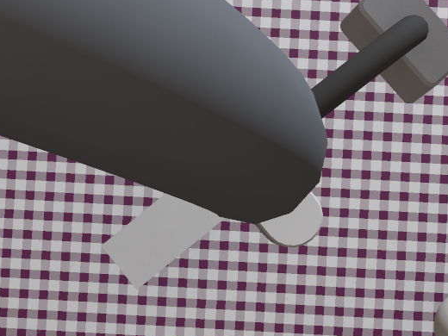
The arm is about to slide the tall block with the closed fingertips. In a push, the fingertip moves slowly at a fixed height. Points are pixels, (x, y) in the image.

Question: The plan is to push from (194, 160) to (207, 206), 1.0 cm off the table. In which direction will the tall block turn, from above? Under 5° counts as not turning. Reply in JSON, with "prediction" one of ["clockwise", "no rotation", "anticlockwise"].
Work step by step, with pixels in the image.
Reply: In the image, it goes mostly down.
The center of mass is at (164, 231).
The push's line passes right of the center of mass.
Pushing down, right of the center of mass, turns it clockwise.
Answer: {"prediction": "clockwise"}
